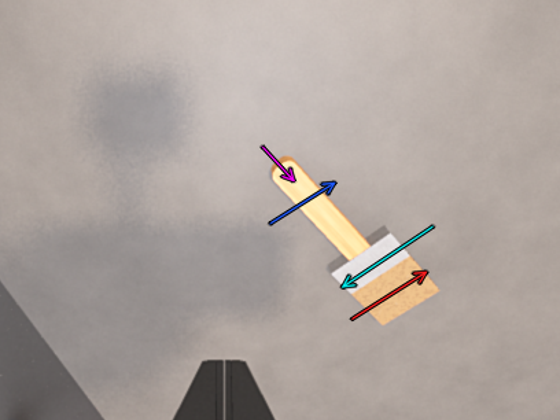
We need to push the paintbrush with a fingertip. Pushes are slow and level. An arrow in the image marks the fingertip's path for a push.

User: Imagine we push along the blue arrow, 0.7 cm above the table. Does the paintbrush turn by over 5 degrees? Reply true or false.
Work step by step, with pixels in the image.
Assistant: The push goes from [270, 223] to [334, 183].
In the image, it goes mostly right.
The center of mass is at [361, 254].
The push's line passes above the center of mass.
Pushing right, above the center of mass, turns it clockwise.
Answer: true
